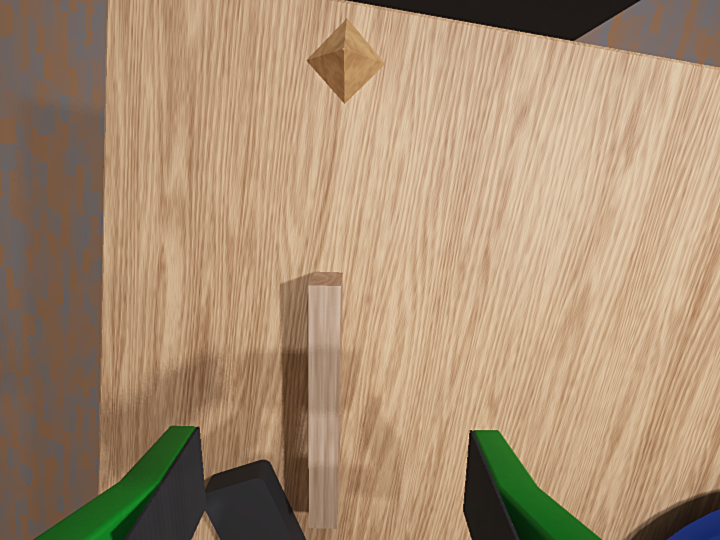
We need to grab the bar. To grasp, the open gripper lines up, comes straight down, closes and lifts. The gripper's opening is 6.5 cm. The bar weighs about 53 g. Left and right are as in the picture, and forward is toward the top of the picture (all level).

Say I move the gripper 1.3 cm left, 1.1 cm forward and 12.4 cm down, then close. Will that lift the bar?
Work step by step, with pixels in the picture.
Open fingertips: (263, 288) and (385, 289)
Their height above the table: 3.6 cm
Way in: clear.
Between the pads: nothing. They close 0.5 cm short of it.
Answer: No

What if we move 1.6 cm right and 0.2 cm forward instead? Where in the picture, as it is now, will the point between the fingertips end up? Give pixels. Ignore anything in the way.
(398, 463)
